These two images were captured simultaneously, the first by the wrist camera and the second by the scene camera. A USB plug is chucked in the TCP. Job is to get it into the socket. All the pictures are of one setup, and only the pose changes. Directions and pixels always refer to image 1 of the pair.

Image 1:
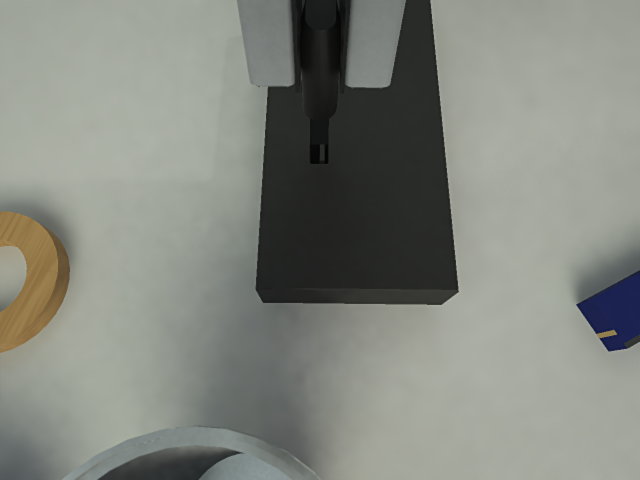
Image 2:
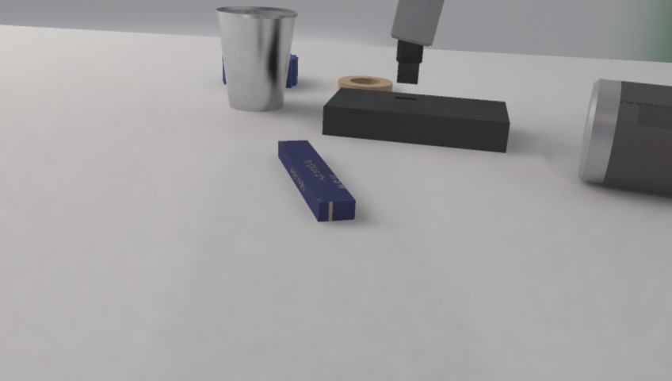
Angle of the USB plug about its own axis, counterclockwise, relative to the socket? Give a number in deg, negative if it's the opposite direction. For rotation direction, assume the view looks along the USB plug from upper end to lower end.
0.0
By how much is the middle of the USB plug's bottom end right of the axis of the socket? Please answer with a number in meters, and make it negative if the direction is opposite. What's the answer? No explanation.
0.000
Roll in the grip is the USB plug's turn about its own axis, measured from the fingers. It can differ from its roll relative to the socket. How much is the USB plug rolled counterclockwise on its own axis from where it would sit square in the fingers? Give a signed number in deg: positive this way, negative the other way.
0.0
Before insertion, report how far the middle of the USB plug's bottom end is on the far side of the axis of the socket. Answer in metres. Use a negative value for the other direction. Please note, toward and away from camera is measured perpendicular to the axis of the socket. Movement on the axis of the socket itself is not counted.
0.000
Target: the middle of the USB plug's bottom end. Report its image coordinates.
(319, 125)

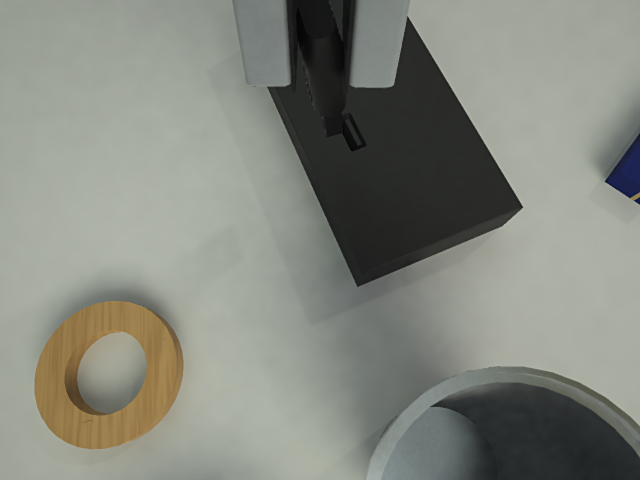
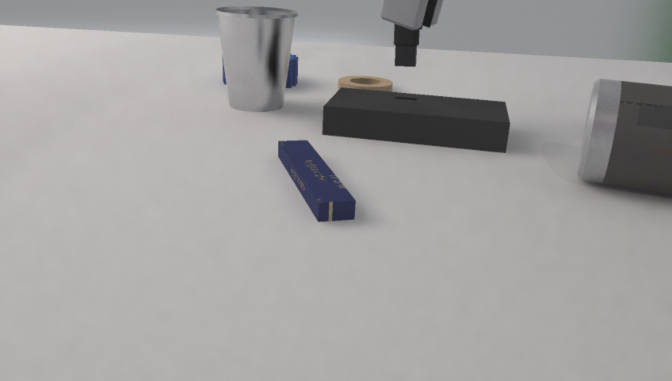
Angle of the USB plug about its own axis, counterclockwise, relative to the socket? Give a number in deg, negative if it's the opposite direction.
-8.3
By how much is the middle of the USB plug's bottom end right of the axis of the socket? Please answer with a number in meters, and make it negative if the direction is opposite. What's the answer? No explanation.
-0.006
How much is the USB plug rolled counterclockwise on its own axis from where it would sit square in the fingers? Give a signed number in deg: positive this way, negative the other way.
15.3
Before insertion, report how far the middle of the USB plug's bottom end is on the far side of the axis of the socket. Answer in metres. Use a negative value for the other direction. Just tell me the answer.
-0.006
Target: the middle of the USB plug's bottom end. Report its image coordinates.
(329, 115)
